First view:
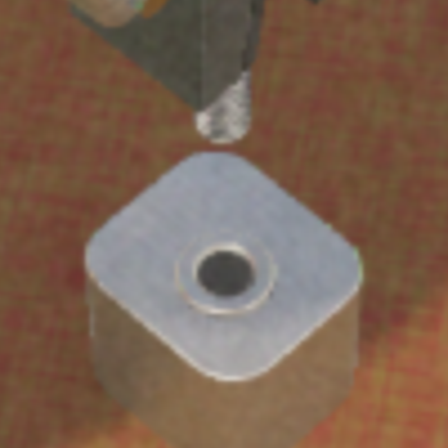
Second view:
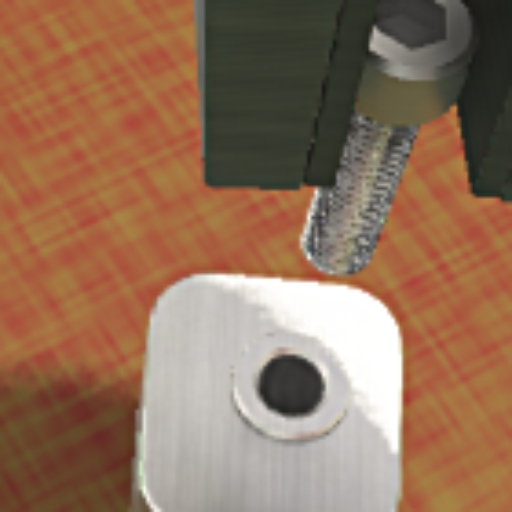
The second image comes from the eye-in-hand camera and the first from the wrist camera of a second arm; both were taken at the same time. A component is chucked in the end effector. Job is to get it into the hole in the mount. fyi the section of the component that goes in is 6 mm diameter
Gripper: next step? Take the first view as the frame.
Shift the component 1 mm toward the viewer. Then slide it straight in.
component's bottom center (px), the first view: x=222, y=121
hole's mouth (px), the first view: x=225, y=270
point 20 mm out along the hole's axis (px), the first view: x=225, y=166
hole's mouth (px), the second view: x=292, y=382
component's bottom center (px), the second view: x=337, y=246
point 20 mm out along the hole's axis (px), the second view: x=325, y=282
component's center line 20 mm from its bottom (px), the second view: x=383, y=105
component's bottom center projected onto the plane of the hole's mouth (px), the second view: x=290, y=388
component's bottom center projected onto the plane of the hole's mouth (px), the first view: x=222, y=266
